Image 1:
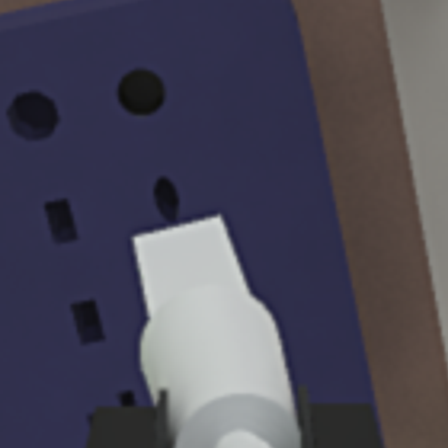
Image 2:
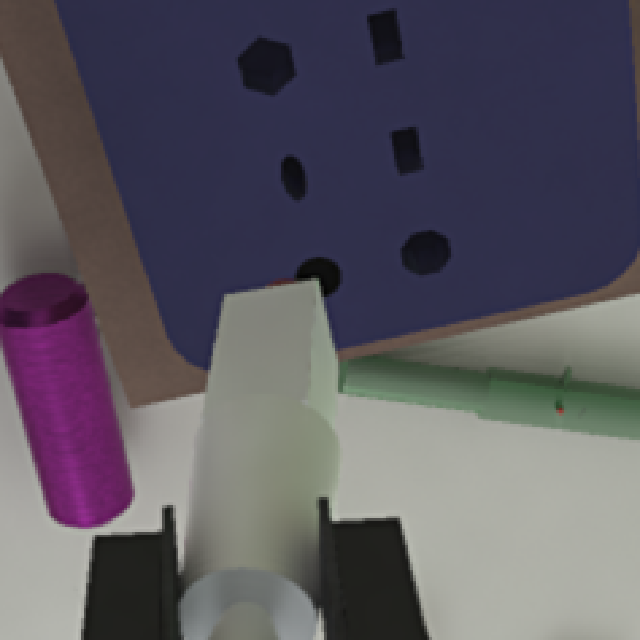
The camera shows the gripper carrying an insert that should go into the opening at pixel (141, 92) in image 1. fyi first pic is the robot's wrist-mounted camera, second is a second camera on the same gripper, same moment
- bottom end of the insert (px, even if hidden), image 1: [181, 250]
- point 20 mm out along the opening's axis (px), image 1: [132, 135]
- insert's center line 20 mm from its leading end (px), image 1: [201, 320]
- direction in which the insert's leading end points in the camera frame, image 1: [-0.12, -0.37, 0.92]
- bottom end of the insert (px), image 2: [286, 299]
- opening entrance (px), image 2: [318, 278]
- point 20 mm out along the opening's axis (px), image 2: [333, 369]
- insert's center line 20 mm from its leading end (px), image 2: [272, 409]
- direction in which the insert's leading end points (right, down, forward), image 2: [0.05, -0.60, 0.80]
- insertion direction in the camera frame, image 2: [-0.07, -0.61, 0.79]
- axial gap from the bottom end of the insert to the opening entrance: 2.4 cm
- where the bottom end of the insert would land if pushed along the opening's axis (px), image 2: [273, 192]
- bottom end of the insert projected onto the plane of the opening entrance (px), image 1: [186, 186]

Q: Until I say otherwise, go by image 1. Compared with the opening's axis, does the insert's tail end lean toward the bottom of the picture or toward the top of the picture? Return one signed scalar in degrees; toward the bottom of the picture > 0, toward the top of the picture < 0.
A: 1.2

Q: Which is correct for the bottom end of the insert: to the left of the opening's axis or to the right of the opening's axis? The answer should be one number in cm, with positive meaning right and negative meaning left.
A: 0.5

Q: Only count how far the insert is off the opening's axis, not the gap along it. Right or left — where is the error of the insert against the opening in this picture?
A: Right

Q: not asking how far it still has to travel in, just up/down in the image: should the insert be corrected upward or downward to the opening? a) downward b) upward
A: b

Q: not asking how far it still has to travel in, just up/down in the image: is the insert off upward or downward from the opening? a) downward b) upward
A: a

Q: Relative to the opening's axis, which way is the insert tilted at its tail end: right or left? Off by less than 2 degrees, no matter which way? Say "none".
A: right

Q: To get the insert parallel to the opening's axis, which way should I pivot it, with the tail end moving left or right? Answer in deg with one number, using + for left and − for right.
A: 6.7
